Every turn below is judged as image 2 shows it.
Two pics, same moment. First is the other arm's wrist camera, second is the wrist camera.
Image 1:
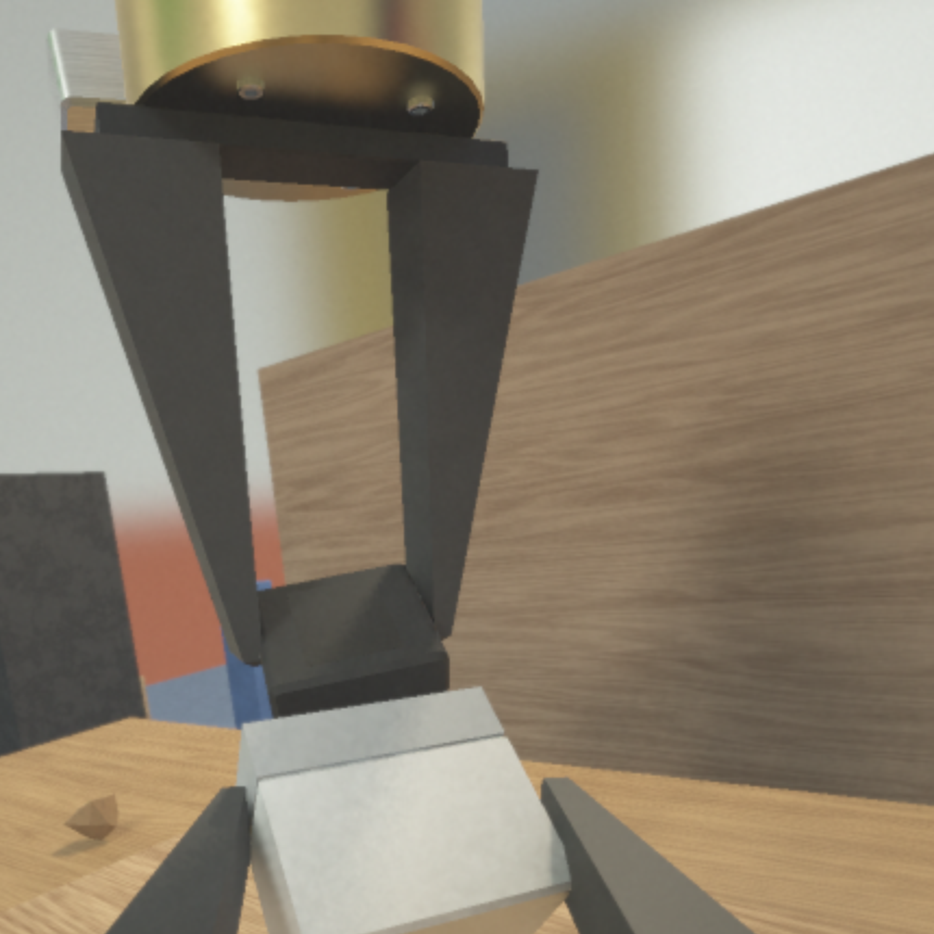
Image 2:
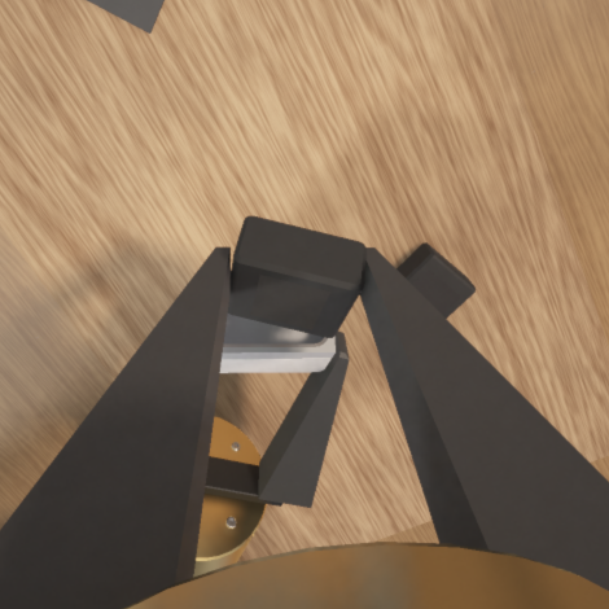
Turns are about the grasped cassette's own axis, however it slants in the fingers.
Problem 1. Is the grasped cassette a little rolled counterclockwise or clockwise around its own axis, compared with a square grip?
Clockwise
